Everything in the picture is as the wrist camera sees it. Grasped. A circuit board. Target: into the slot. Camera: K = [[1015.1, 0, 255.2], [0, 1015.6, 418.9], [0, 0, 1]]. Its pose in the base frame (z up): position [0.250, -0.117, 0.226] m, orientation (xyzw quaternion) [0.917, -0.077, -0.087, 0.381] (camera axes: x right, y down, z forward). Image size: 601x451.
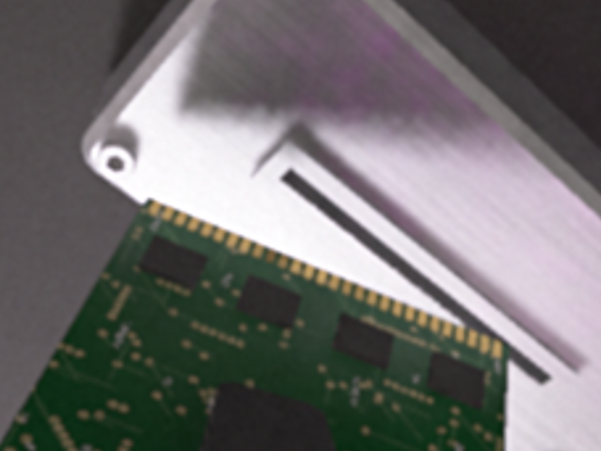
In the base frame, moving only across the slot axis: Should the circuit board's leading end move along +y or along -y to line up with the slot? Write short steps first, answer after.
Move right ≈ 14.7 mm, along [0.99, -0.14, 0.00]
Move farther from the camera ≈ 8.1 mm, along [-0.14, -0.99, 0.00]
y: 14.7 × -0.14 + 8.1 × -0.99 = -10.1 mm
=> -y
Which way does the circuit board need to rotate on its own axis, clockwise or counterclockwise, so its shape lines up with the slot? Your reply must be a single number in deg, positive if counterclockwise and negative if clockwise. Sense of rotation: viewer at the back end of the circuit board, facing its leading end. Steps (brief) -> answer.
Across its leading end, its midline runs from (152, 201) to (501, 346)
Matched to the slot, that would run from (183, 147) to (459, 389)
So it's rolled about 21° counterclockwise
=> -21
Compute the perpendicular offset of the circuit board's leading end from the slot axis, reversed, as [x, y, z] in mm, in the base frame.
[13.4, -10.2, 0.0]
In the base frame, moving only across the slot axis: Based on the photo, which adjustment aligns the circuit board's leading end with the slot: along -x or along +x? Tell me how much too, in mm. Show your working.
Move right ≈ 14.7 mm, along [0.99, -0.14, 0.00]
Move farther from the camera ≈ 8.1 mm, along [-0.14, -0.99, 0.00]
x: 14.7 × 0.99 + 8.1 × -0.14 = 13.4 mm
=> 13.4 mm +x
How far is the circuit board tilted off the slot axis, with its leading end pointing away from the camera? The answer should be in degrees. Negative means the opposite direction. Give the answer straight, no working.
+5
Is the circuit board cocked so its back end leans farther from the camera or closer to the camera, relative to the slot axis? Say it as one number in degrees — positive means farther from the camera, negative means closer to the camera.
-5
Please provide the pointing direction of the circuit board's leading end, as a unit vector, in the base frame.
[0.09, -0.10, -0.99]
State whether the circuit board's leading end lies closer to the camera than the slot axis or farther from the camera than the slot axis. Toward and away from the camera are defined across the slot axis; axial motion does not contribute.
closer
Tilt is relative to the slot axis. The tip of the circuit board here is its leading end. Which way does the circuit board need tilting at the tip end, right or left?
Left
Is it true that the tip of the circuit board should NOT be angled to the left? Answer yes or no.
no
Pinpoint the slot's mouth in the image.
(426, 285)
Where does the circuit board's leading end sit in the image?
(329, 275)
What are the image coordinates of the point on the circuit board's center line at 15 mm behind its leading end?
(312, 333)
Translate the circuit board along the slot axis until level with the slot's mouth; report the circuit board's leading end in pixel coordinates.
(331, 242)
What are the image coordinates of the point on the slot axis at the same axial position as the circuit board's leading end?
(426, 318)
